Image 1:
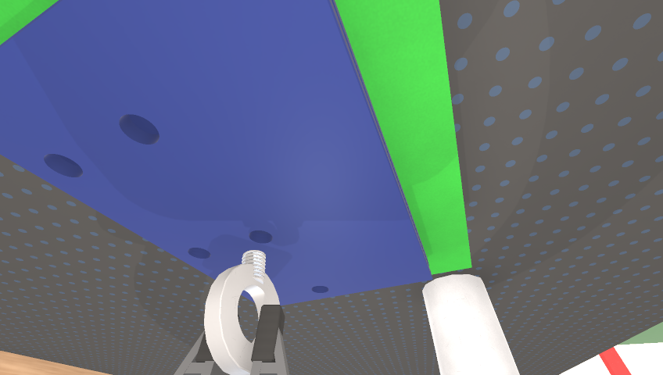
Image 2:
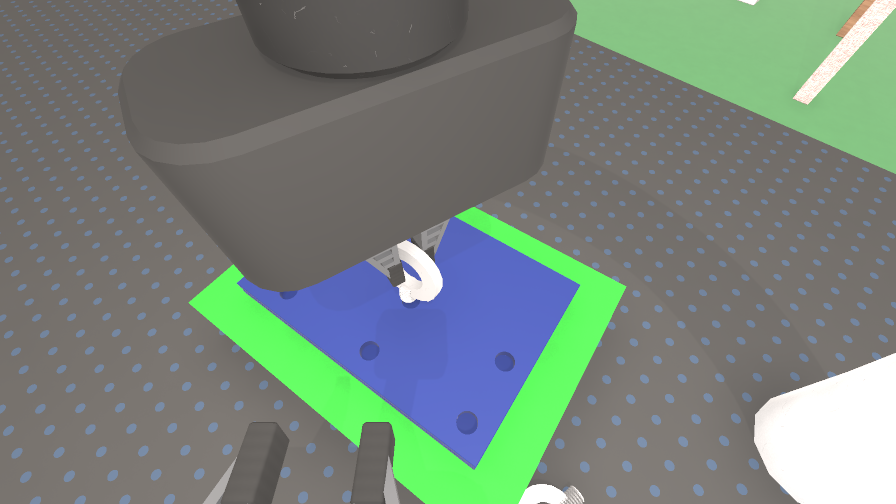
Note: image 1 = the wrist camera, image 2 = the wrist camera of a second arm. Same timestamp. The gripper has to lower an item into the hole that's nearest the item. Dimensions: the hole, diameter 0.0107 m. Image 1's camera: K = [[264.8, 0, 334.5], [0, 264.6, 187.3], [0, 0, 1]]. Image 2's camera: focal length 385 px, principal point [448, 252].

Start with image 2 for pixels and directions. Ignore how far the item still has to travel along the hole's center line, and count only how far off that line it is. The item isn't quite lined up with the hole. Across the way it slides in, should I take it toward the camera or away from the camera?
away

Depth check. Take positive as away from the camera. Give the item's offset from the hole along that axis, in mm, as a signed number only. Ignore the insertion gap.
-1.2

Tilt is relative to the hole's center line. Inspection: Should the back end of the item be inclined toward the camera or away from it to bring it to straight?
The back end should be inclined 2° toward the camera.

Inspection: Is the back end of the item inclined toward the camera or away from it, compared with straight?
The back end is inclined 2° away from the camera.

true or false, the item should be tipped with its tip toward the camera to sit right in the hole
false

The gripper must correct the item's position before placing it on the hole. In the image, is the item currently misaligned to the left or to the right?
To the left

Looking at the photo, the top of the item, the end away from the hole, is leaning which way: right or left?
right

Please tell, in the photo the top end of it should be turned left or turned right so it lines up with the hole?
left
